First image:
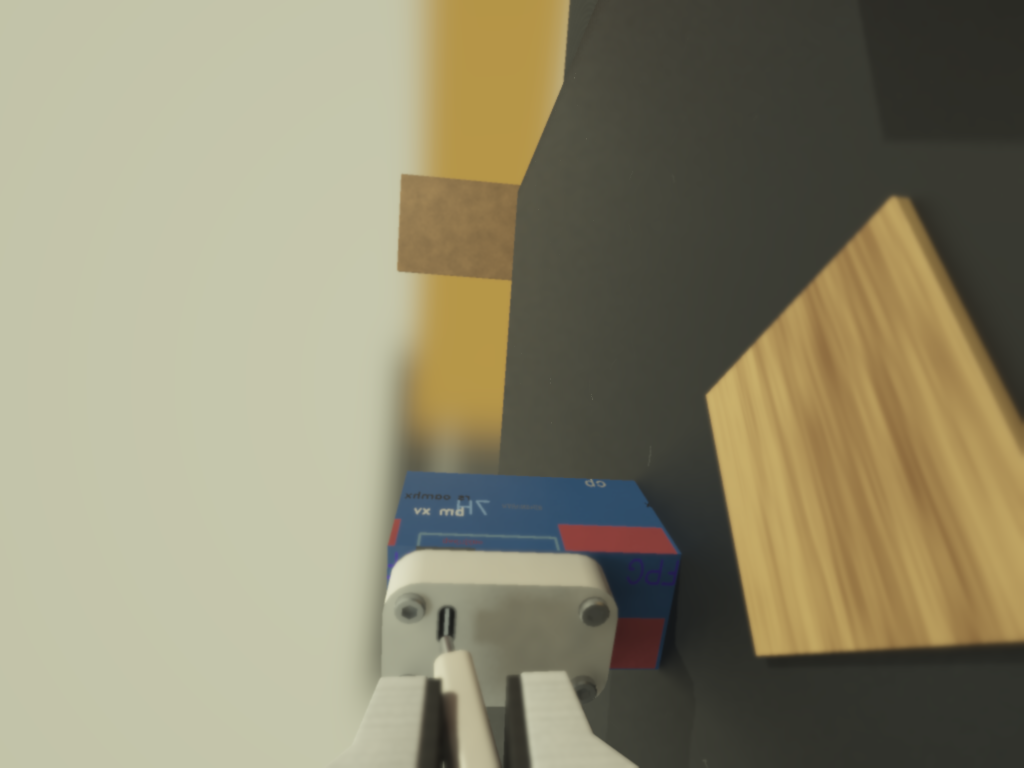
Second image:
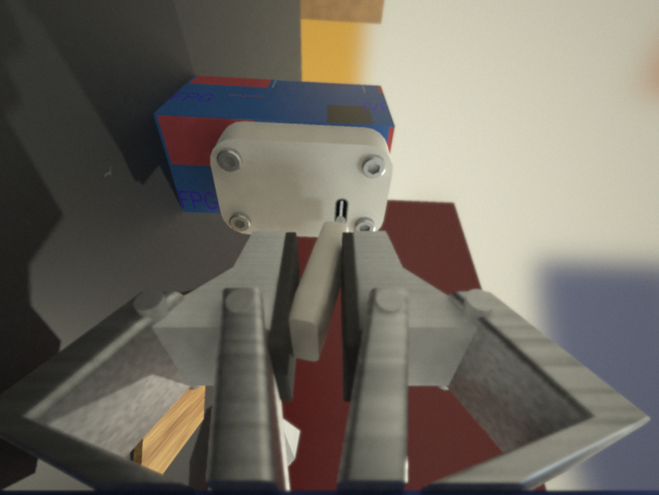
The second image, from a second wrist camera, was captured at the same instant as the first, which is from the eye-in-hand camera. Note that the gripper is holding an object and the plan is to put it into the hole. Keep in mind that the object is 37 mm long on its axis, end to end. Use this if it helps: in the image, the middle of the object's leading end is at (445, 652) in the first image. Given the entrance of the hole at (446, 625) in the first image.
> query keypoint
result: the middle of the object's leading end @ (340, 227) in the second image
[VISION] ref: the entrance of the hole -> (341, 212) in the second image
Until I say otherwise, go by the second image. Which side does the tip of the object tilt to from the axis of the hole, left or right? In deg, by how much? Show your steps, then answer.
Tip at (340, 227)
30 mm back along its center line: (313, 312)
If it were straight, that would be at (343, 318)
The difference has a component of 30.1 px left
At about 4.76 px/mm, that's 30.1 / 4.76 = 6.3 mm
Its tail end leans asin(6.3 / 30) = 12° that way, so its tip points right
Final answer: right, 12 degrees
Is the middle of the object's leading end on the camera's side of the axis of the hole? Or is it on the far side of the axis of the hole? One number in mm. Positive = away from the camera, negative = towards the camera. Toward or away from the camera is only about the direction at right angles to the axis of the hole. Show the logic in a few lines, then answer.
The second image: tip at (340, 227), hole at (341, 212)
The first image: tip at (445, 652), hole at (446, 625)
Let g be the gap along the axis, d the offset away from the second image's camera, and s the offset to the right in the second image
s ≈ -0.2 mm
In the second image it looks 4.3 mm out along the axis: 0.59 g + 0.8 d = 4.3
In the first image it looks 4.7 mm out along the axis: 0.66 g - 0.75 d + 0.07 s = 4.7
Solving: g = 7.2 mm, d = 0.1 mm
Final answer: 0.1
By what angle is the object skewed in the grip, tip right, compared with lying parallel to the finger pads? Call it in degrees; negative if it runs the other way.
12
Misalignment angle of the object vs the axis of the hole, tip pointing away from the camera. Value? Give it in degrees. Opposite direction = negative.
2
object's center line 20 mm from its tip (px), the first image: (467, 751)
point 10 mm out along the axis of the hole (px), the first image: (443, 663)
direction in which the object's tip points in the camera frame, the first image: [-0.28, -0.31, 0.91]
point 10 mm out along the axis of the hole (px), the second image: (342, 234)
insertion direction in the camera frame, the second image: [0.00, -0.66, 0.75]
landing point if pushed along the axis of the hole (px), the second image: (340, 212)
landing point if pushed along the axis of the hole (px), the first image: (447, 624)
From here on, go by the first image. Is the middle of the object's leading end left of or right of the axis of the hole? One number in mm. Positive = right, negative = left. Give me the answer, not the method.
0.2
